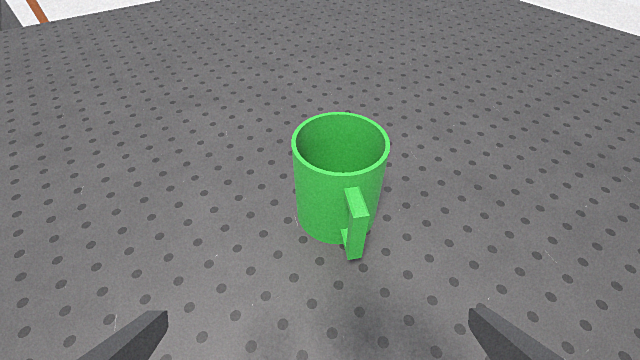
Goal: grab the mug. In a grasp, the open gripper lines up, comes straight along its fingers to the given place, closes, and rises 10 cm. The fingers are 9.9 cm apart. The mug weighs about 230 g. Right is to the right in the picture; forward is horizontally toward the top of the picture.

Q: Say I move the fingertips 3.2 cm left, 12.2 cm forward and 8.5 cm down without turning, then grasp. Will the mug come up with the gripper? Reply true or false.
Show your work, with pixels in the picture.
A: Open fingertips: (216, 197) and (341, 196)
Their height above the table: 6.8 cm
Way in: a finger hits the mug at (350, 207).
Answer: false

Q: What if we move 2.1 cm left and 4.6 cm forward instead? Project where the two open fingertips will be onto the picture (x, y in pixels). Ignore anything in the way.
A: (154, 207) and (385, 205)

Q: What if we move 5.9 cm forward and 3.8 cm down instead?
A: (228, 230) and (409, 229)
